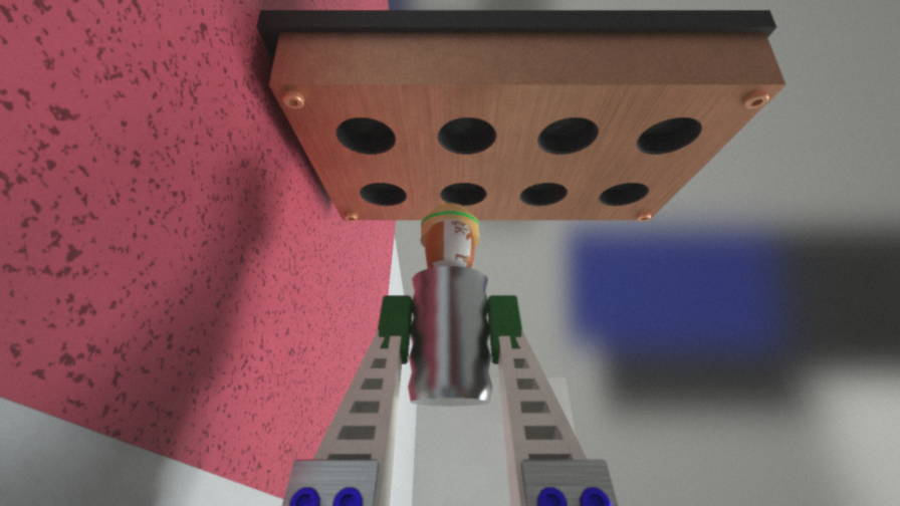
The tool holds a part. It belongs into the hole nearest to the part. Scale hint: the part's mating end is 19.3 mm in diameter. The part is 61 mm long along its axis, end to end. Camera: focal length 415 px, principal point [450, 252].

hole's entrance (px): [466, 137]
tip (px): [449, 211]
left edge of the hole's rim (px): [439, 137]
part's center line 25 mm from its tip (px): [449, 280]
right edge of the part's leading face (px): [466, 211]
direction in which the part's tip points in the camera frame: [0.00, -0.90, 0.43]
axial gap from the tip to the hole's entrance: 27.8 mm
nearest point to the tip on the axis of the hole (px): [468, 206]
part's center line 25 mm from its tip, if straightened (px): [449, 282]
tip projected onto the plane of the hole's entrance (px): [449, 143]

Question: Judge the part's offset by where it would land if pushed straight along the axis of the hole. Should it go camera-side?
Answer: Yes.

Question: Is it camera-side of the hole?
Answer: No.

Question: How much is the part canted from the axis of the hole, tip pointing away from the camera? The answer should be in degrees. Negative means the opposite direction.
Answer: 4

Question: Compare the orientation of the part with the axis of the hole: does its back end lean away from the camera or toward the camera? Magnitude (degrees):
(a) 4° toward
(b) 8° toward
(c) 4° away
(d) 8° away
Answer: a
